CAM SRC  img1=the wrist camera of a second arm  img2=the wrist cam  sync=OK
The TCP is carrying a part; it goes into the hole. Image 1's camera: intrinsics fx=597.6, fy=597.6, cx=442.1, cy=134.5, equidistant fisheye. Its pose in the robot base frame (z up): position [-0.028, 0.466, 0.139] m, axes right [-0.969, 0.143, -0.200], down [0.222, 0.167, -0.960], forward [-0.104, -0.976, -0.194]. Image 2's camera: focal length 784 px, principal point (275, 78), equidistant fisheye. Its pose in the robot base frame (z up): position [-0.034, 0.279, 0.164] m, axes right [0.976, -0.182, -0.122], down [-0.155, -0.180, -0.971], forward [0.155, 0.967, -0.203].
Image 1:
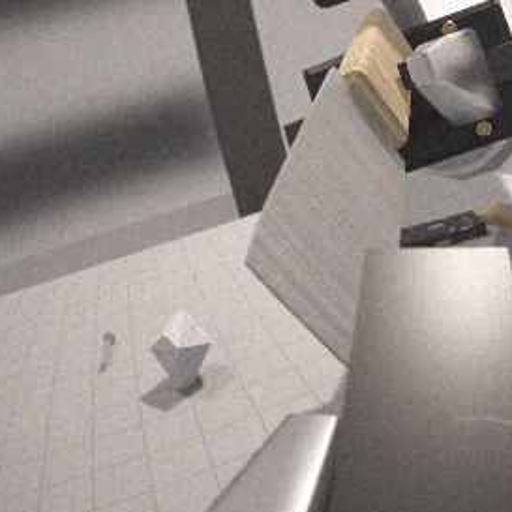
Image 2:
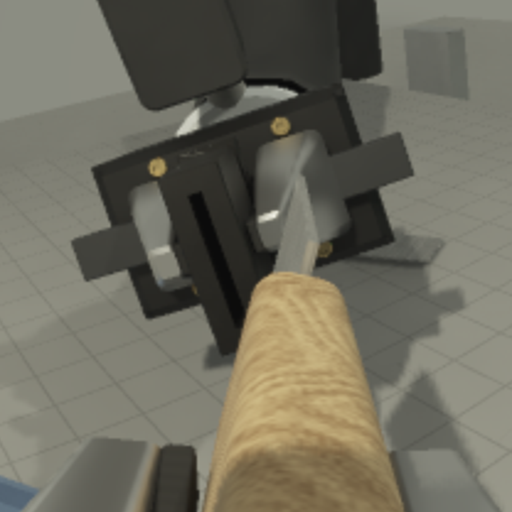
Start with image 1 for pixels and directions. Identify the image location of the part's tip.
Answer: (319, 338)
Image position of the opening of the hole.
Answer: (436, 388)
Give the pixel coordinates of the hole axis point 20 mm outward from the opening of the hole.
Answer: (434, 273)
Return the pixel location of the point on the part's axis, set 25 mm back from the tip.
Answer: (344, 220)
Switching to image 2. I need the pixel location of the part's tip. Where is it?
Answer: (282, 241)
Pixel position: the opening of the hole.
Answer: (218, 261)
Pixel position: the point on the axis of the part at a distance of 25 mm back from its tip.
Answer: (282, 273)
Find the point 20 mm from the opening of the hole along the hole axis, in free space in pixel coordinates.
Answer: (208, 287)
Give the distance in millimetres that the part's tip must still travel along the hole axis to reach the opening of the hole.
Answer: 6.3 mm
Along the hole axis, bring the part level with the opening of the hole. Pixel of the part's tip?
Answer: (282, 234)
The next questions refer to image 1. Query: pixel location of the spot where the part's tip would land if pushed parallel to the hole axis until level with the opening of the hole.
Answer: (310, 379)
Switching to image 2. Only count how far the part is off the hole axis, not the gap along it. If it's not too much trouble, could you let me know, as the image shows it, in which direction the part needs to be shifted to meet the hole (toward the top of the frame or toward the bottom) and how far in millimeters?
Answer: Toward the bottom of the frame, 5.2 mm
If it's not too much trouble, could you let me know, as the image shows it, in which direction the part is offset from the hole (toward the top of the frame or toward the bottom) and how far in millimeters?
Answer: Toward the top of the frame, 5.2 mm
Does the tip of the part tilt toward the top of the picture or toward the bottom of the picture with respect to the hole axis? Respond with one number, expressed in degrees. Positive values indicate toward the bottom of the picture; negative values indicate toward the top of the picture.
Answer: 0.0
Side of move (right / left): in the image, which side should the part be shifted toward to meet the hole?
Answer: Left
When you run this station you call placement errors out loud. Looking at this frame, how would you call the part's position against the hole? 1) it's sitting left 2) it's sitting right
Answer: 2
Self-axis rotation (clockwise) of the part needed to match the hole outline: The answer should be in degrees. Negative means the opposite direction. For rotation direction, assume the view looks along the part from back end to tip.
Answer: -32.8
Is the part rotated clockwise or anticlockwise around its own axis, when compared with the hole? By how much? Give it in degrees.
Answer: 32.8 degrees clockwise
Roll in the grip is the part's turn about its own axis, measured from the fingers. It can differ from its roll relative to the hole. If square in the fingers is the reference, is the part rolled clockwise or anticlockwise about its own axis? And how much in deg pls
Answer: 11.8 degrees clockwise
